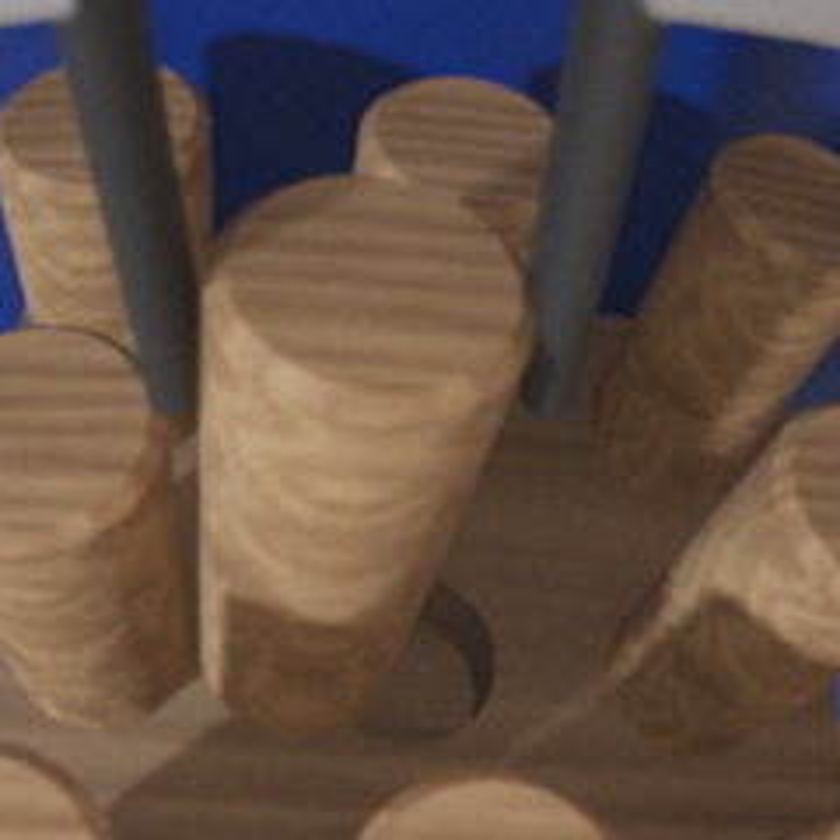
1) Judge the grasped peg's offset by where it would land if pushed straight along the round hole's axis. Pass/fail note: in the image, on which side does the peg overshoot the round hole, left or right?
Left

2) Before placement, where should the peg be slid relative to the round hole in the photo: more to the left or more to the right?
It should be slid more to the right.

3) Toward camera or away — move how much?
5.9 mm away from the camera.

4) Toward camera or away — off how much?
5.9 mm toward the camera.

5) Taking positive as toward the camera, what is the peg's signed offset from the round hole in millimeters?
+5.9 mm

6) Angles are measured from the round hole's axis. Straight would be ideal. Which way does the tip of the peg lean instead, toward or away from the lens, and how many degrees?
Toward the lens, 3°
